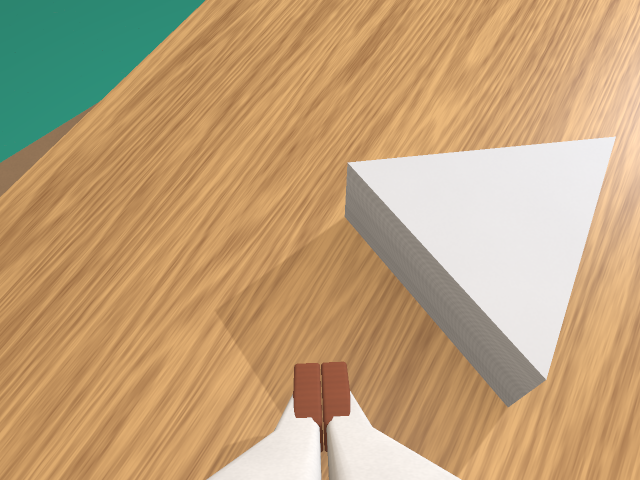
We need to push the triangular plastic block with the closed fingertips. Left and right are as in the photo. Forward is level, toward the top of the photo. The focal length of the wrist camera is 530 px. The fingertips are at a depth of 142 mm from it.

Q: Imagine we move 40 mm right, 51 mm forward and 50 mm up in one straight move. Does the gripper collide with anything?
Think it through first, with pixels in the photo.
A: Path of the gripper's tip: (320, 375) to (492, 99)
Height above the table: 12 mm to 62 mm
Nothing is in the way.
Answer: No
